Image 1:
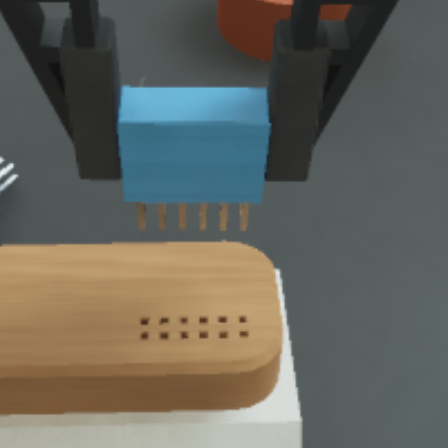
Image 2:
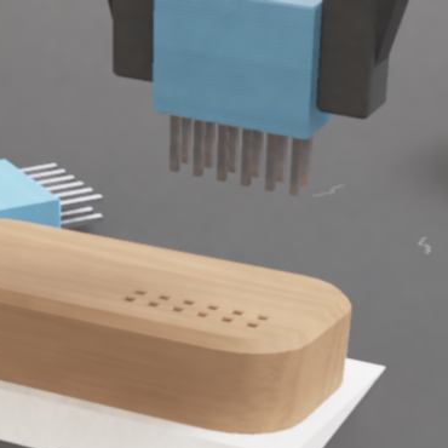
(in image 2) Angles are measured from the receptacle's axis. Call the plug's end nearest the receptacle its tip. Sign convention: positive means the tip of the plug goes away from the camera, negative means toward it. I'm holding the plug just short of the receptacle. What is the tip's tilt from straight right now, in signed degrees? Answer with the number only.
8
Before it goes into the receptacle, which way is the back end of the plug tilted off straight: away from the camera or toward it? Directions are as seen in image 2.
The back end is tilted 8° toward the camera.
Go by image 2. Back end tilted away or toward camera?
toward
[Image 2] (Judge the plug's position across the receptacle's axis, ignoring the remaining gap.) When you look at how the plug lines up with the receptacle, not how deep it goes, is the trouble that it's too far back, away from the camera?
Yes
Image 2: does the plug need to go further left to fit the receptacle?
yes
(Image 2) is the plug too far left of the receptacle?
no
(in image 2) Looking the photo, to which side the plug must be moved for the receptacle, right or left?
Left
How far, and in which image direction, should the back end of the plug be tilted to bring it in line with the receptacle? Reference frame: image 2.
2° to the right
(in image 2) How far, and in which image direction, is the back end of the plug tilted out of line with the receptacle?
2° to the left
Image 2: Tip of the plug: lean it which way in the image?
Left
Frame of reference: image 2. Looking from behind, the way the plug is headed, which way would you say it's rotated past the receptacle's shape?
Clockwise.
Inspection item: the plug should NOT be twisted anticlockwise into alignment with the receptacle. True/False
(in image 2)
False
